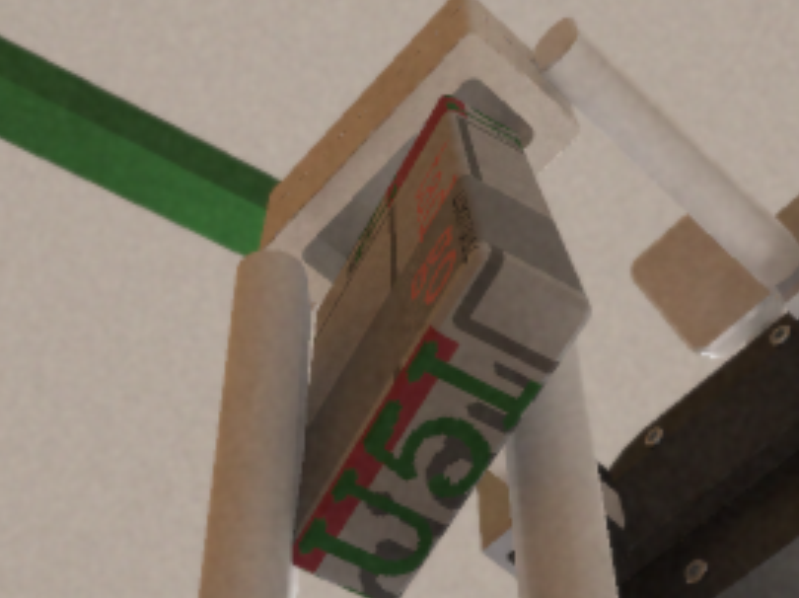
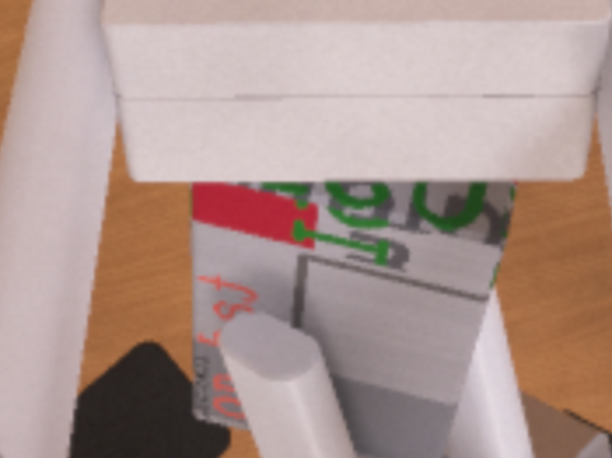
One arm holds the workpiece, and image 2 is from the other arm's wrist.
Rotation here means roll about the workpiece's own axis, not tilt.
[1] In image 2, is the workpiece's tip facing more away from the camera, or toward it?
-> toward

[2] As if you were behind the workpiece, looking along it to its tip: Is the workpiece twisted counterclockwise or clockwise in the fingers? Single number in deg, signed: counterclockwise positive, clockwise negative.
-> -30
